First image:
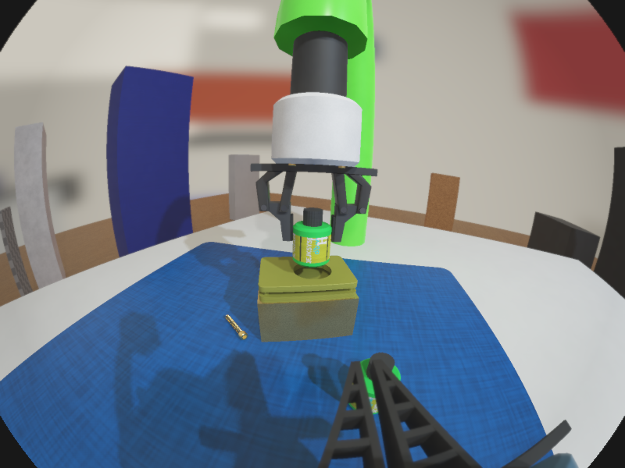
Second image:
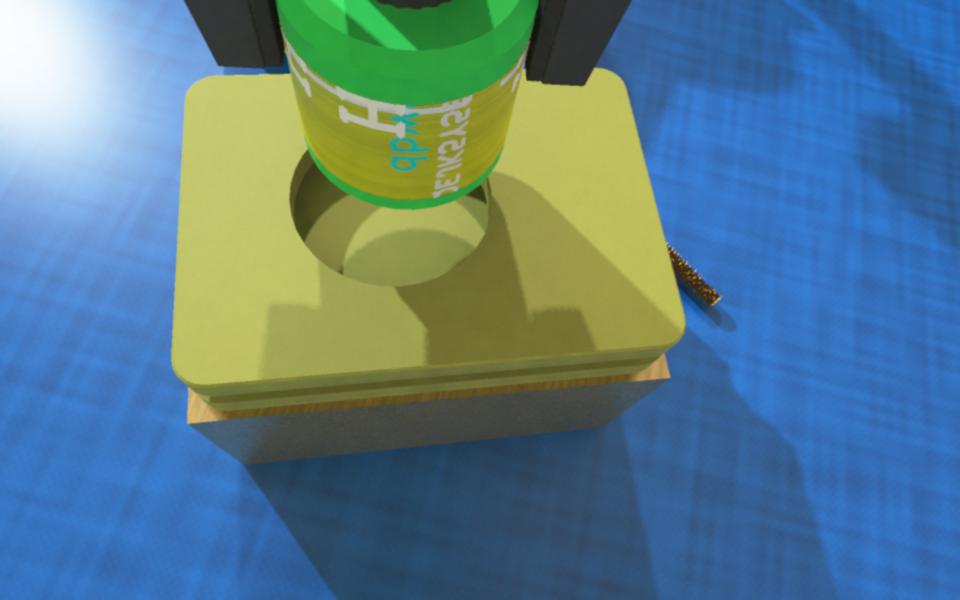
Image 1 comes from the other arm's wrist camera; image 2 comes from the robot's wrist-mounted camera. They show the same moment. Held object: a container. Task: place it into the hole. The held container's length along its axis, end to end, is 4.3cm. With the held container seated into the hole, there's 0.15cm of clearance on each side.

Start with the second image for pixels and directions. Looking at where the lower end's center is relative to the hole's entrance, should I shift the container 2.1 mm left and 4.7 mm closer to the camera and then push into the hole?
Yes. It's already straight, so go ahead.
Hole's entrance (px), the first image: (312, 269)
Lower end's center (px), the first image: (310, 260)
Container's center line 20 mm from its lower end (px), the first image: (311, 237)
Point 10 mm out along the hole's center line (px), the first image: (312, 259)
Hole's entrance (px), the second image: (392, 194)
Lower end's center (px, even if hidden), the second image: (405, 130)
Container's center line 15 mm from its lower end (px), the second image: (407, 61)
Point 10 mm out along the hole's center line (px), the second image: (392, 160)
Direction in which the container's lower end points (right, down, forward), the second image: [-0.11, 0.39, 0.91]
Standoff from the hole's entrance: 11.3 mm
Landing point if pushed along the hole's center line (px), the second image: (405, 171)
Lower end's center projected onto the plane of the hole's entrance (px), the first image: (310, 272)
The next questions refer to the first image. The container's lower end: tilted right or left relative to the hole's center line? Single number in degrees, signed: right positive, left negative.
0
